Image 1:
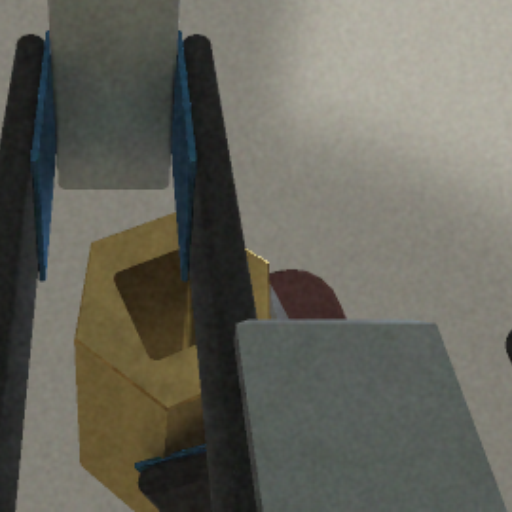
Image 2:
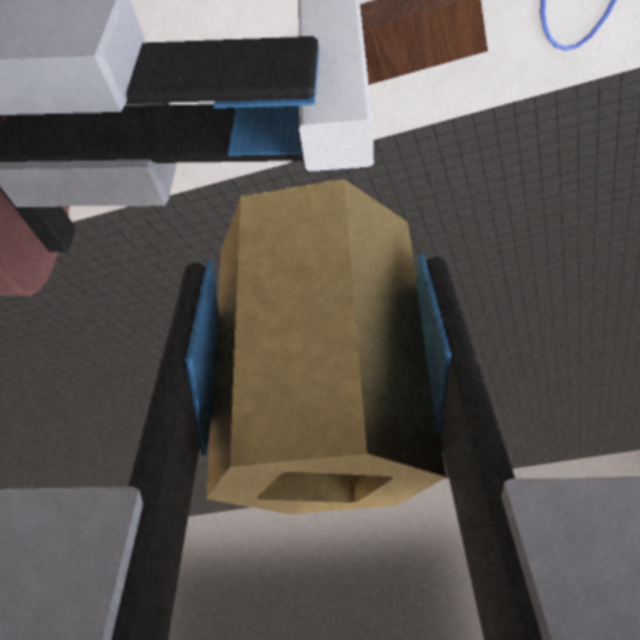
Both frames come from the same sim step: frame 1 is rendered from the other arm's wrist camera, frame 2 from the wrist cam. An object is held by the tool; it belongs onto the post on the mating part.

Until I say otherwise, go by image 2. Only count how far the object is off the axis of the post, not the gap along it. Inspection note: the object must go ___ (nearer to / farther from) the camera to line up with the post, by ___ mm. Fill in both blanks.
Farther from, 8 mm
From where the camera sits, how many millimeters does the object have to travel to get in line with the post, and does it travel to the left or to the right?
5 mm, to the right
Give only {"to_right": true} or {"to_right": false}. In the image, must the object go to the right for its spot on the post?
{"to_right": true}
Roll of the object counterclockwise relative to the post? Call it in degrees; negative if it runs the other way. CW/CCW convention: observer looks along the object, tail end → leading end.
-23
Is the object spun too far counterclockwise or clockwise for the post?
Clockwise
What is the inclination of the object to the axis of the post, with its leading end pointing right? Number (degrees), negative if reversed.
-1
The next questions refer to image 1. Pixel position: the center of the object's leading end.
(175, 298)
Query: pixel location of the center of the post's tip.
(113, 146)
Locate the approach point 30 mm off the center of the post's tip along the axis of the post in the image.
(113, 292)
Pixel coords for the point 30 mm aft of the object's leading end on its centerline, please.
(167, 410)
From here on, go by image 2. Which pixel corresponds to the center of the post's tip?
(337, 146)
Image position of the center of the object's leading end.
(312, 235)
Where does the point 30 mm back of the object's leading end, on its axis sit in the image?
(320, 441)
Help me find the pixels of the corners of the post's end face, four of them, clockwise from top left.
(299, 125), (371, 119), (373, 165), (306, 171)
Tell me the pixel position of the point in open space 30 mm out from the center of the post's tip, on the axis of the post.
(346, 293)
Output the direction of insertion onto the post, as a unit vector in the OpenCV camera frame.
[-0.02, -0.80, 0.61]
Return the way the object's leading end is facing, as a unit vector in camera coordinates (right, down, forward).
[-0.03, -0.80, 0.61]
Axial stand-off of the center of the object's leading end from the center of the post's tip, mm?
24 mm
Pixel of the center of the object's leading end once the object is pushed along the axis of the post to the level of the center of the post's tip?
(308, 117)
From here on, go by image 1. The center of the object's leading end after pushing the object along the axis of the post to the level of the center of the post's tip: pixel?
(184, 176)
